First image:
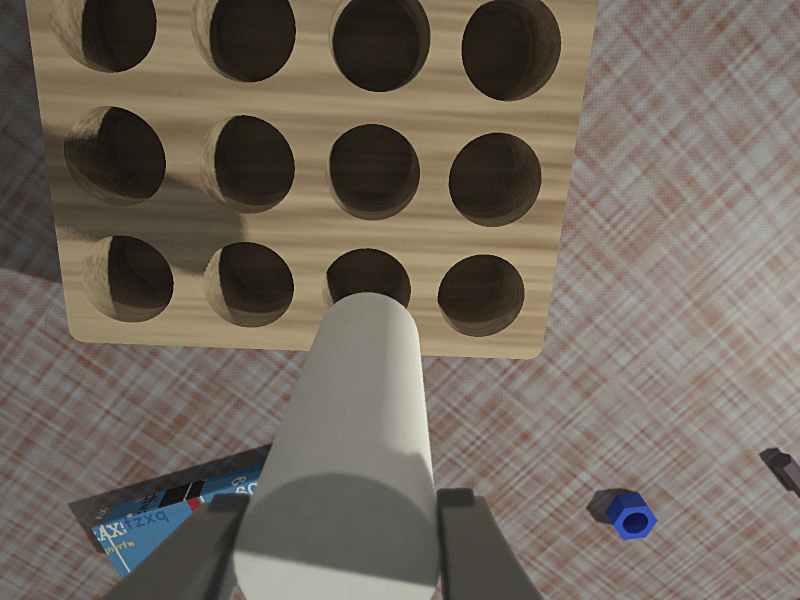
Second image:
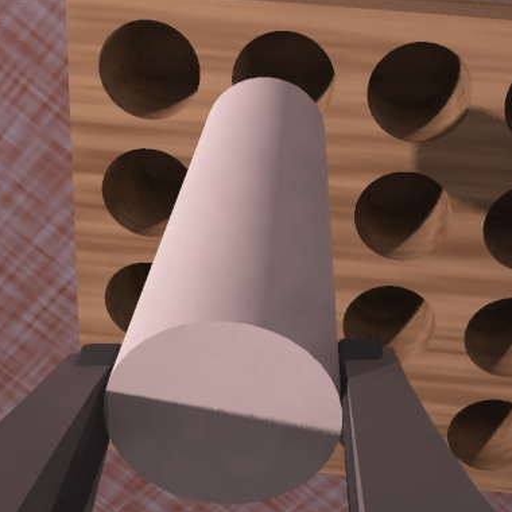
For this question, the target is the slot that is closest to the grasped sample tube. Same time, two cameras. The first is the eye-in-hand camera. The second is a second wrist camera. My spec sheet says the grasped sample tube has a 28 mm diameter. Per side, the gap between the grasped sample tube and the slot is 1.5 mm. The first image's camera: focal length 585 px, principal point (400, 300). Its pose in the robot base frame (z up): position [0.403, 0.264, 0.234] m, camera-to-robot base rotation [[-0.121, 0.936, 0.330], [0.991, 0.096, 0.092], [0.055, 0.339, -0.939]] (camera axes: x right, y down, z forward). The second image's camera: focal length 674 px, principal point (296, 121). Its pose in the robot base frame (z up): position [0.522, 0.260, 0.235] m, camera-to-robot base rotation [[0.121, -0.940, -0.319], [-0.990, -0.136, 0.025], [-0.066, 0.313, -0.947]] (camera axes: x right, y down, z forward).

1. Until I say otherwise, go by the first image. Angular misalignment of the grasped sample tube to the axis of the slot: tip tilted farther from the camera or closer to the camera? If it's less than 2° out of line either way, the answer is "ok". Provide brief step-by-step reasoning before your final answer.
Tip at (368, 339)
50 mm back along its center line: (356, 428)
If it were straight, that would be at (369, 441)
The difference has a component of 13.0 px closer to the camera
At about 4.37 px/mm, that's 13.0 / 4.37 = 3.0 mm
Its rear end leans asin(3.0 / 50) = 3° that way, so its tip points farther from the camera
=> Farther
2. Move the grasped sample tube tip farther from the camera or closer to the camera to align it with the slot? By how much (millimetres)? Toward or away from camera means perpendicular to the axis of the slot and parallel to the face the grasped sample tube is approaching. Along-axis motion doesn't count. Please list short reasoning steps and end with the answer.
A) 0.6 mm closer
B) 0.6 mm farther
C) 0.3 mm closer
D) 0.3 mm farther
The first image: tip at (368, 339), slot at (366, 291)
The second image: tip at (265, 132), slot at (283, 82)
Let g be the gap along the axis, d the offset away from the first image's camera, and s the offset to the right in the first image
s ≈ 0.5 mm
In the first image it looks 13.5 mm out along the axis: 0.32 g + 0.95 d = 13.5
In the second image it looks 12.6 mm out along the axis: 0.27 g - 0.92 d + 0.28 s = 12.6
Solving: g = 44.0 mm, d = -0.6 mm
=> B
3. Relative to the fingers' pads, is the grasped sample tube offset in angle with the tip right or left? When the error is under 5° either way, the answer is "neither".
neither
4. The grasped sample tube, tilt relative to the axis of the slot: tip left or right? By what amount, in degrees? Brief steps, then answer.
Tip at (368, 339)
50 mm back along its center line: (356, 428)
If it were straight, that would be at (369, 441)
The difference has a component of 13.0 px left
At about 5.08 px/mm, that's 13.0 / 5.08 = 2.6 mm
Its rear end leans asin(2.6 / 50) = 3° that way, so its tip points right
=> 3° right
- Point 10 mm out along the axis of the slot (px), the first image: (366, 301)
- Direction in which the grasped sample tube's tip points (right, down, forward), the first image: [0.00, -0.28, 0.96]
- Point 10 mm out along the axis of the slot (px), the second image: (280, 91)
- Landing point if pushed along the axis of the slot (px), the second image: (281, 84)
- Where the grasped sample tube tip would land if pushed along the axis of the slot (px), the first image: (367, 289)
